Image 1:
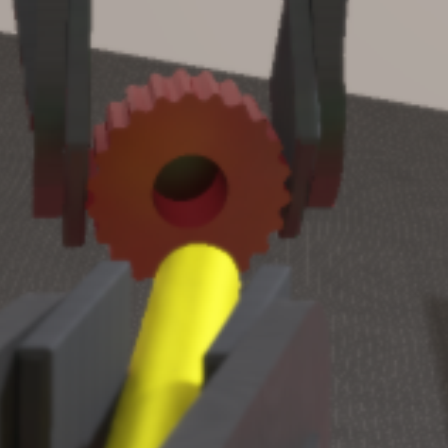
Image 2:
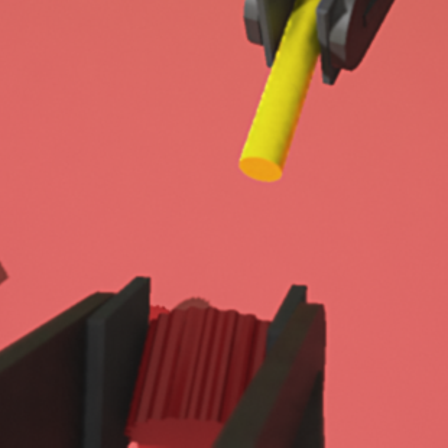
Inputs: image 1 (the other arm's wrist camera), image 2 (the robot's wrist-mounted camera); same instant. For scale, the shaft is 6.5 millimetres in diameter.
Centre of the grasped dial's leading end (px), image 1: [190, 191]
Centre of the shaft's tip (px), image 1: [196, 286]
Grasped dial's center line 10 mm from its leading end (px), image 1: [183, 168]
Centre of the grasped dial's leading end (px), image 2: [220, 335]
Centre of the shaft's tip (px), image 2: [260, 169]
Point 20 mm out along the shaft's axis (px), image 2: [218, 295]
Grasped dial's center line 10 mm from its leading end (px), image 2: [206, 415]
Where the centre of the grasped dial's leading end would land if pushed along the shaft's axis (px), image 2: [274, 168]
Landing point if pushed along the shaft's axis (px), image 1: [167, 274]
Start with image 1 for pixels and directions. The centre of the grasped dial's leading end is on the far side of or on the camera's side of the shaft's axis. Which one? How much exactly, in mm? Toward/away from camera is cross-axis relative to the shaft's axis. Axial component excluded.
0 mm
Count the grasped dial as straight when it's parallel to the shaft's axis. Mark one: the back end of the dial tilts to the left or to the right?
left
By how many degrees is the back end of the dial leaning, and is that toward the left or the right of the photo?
7°, toward the left.
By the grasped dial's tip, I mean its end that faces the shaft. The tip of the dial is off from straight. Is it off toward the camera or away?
toward
